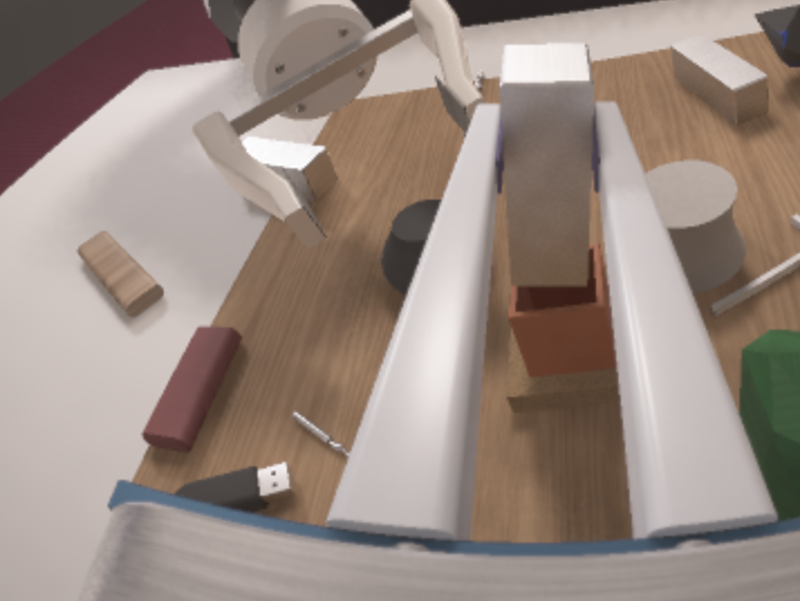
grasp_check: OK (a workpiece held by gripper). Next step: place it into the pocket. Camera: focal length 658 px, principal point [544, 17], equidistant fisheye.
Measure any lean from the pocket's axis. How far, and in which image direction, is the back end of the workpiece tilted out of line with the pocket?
10.1° to the right

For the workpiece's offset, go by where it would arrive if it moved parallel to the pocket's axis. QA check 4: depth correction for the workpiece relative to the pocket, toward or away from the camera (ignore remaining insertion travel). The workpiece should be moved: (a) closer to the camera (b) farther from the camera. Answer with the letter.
b

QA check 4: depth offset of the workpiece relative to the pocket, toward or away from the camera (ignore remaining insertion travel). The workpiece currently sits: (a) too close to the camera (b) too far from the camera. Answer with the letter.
a

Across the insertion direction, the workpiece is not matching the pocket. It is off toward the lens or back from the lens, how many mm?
Toward the lens, 3.9 mm.

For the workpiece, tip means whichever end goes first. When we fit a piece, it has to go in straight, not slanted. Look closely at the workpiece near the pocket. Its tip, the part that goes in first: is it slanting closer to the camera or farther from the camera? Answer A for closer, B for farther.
B

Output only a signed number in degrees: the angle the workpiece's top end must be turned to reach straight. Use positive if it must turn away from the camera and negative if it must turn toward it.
3.2

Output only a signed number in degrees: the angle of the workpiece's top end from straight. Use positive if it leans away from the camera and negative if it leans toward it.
-3.2
